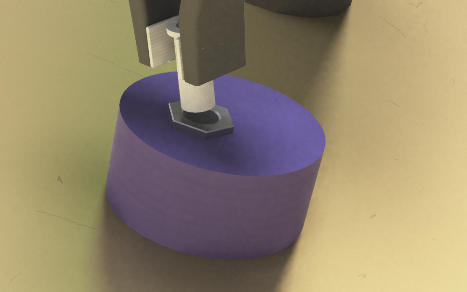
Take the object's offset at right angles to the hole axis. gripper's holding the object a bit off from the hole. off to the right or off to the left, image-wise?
to the left
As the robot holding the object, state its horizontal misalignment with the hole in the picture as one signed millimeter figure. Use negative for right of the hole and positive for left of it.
+1.7 mm
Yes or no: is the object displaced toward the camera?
Yes
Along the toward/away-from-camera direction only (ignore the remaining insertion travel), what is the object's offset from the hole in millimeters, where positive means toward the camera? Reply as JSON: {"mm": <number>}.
{"mm": 1.2}
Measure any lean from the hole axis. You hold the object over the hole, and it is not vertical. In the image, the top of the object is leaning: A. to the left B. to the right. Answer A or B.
A
